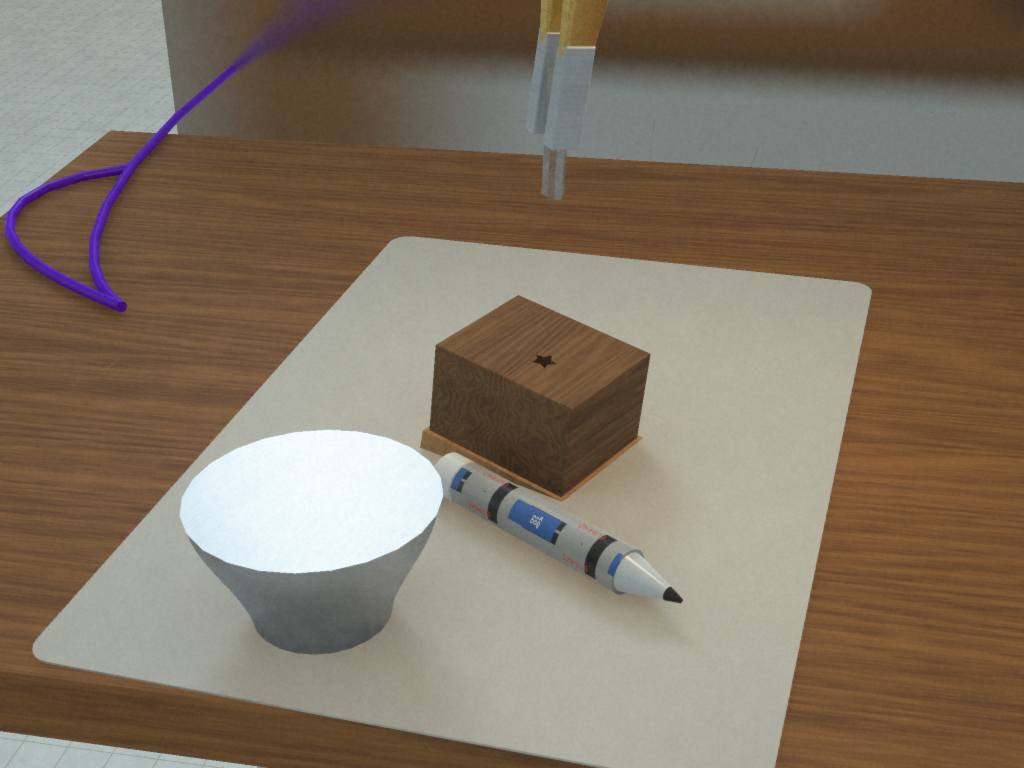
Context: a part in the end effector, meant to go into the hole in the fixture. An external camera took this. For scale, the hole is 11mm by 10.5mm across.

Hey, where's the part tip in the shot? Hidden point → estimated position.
[553, 195]
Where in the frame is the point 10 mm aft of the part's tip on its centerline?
[554, 173]
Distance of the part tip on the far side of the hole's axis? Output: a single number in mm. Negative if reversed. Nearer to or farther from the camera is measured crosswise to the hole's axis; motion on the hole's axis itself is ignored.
-8
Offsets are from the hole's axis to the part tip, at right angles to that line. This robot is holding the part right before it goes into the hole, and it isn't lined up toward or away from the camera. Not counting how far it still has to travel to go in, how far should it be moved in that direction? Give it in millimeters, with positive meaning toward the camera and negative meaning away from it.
-8 mm
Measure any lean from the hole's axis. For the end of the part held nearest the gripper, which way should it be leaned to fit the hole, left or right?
right
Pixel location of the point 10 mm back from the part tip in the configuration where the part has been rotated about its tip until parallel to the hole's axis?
[555, 172]
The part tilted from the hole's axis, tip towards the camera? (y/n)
no
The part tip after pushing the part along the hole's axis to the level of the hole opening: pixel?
[533, 370]
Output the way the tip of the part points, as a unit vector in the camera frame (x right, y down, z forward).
[-0.03, 0.80, 0.60]
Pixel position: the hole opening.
[544, 360]
